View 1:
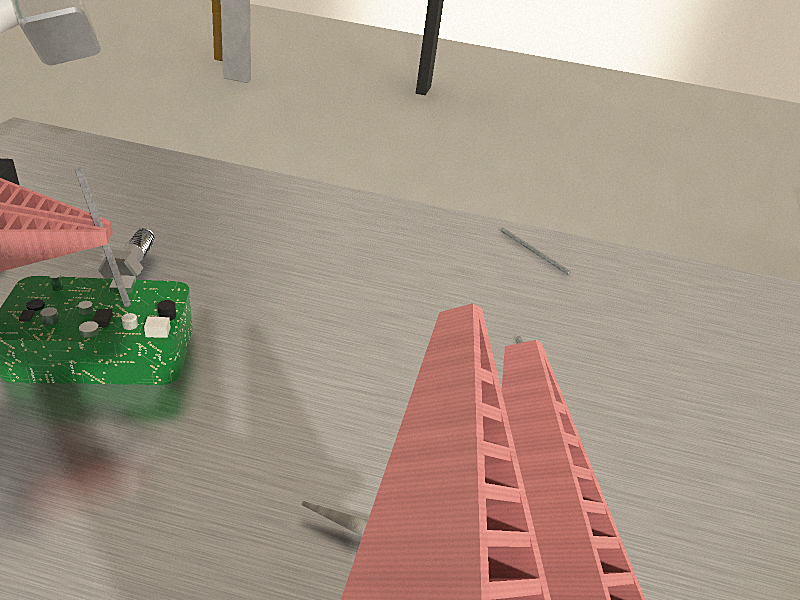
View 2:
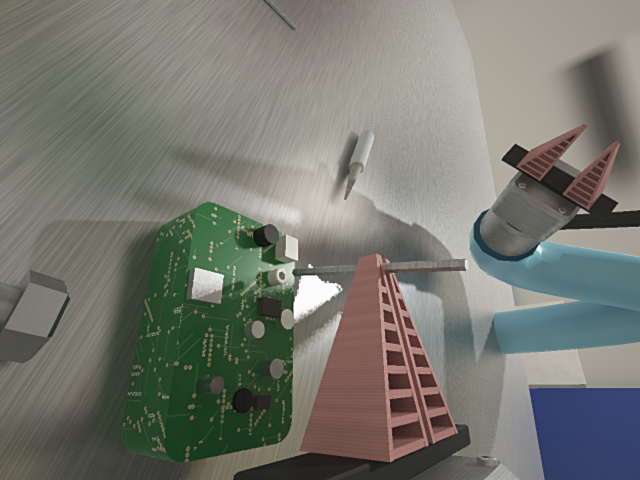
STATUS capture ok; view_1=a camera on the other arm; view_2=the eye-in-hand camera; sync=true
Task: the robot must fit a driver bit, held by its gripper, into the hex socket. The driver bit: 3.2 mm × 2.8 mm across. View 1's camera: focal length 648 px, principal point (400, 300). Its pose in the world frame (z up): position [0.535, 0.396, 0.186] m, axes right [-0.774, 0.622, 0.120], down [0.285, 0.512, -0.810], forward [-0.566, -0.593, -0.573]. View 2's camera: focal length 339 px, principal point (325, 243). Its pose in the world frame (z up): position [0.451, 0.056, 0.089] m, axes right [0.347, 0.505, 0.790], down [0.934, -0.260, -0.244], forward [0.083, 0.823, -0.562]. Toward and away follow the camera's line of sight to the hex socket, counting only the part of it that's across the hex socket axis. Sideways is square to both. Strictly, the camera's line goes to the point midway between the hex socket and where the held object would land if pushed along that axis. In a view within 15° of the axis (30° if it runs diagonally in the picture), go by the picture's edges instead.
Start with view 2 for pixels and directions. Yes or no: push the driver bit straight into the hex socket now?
No. Swing the driver bit's back end 8 degrees up in the image and 7 degrees farther from the camera, pivoting on its tip. Then guide it straight in.
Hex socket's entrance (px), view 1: (129, 316)
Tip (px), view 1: (127, 305)
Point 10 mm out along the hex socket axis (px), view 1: (126, 298)
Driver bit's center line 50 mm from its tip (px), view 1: (90, 201)
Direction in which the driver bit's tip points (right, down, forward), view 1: [0.07, 0.83, 0.55]
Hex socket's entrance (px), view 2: (282, 275)
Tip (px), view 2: (294, 272)
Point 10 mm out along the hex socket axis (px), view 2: (301, 270)
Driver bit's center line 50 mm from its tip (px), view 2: (417, 266)
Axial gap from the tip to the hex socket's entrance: 0.66 cm
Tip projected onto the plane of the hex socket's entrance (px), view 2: (282, 275)
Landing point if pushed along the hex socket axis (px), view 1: (129, 316)
